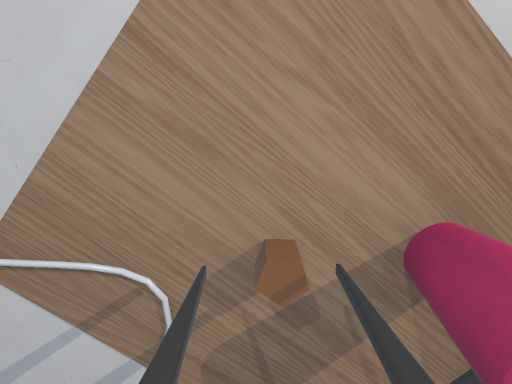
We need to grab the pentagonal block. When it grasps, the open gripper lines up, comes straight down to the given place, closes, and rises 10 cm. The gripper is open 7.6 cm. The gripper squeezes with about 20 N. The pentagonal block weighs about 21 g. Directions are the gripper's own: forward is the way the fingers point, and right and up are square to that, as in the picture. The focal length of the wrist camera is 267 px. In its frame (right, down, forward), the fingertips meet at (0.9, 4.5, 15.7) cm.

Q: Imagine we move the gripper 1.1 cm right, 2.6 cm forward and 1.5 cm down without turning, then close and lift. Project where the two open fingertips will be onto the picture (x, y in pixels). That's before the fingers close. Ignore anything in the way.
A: (230, 266) and (339, 264)

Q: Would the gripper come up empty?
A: No
